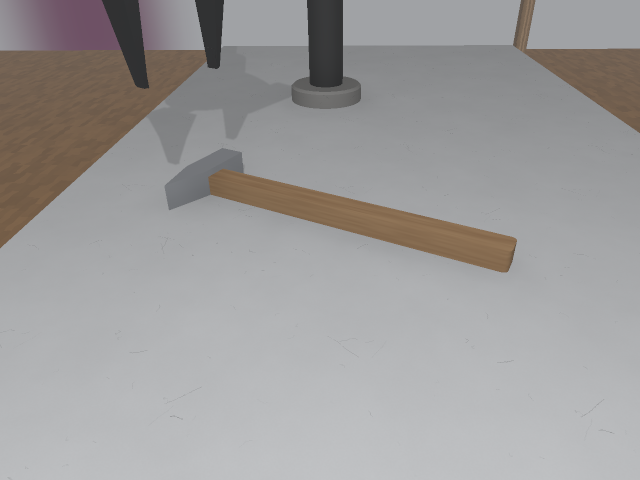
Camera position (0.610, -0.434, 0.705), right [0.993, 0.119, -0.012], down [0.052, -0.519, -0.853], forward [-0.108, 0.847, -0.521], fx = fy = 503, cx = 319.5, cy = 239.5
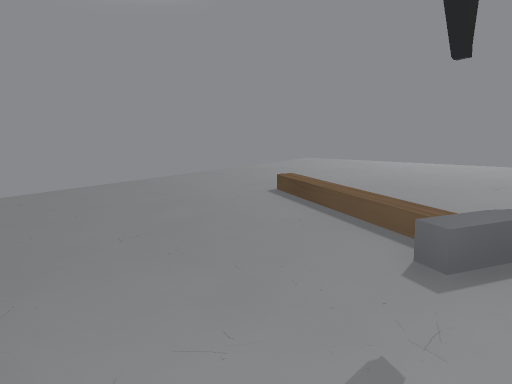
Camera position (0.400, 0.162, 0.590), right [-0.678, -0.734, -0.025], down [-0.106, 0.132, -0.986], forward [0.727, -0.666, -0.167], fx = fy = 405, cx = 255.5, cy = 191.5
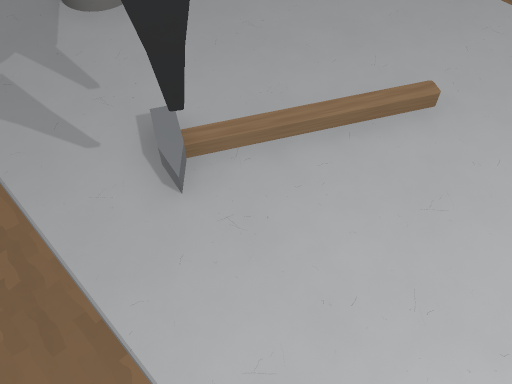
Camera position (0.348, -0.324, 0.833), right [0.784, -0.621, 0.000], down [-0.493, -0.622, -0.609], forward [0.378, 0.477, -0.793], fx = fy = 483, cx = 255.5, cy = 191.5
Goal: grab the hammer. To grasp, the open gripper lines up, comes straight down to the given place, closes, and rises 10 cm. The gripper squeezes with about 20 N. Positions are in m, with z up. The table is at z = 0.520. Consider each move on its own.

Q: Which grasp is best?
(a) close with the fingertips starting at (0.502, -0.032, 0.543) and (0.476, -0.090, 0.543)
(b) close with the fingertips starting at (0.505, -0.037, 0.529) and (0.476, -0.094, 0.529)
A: (b)

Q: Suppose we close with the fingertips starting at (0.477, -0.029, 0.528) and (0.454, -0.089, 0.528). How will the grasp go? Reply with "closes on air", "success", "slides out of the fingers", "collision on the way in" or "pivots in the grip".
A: collision on the way in

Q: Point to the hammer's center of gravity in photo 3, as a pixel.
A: (194, 137)

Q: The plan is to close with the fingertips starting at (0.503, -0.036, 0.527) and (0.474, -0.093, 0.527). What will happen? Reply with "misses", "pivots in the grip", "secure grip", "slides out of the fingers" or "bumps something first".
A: secure grip

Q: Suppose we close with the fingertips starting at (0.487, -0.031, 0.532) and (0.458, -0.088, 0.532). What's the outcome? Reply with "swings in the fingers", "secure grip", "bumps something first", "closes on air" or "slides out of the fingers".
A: bumps something first

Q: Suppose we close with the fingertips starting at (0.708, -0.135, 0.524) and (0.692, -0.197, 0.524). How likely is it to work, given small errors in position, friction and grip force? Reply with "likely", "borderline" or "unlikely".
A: unlikely

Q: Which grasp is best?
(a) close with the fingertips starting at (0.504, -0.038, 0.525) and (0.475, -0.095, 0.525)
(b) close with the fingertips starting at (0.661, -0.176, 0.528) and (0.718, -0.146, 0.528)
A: (a)

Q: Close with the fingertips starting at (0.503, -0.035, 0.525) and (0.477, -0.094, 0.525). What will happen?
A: It's held firmly, and lifts cleanly.

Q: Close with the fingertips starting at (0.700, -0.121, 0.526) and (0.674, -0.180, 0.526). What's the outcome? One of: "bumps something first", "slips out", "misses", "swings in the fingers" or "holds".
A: swings in the fingers

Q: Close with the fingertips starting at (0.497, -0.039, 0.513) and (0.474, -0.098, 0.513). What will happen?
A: A finger hits the table on the way in.
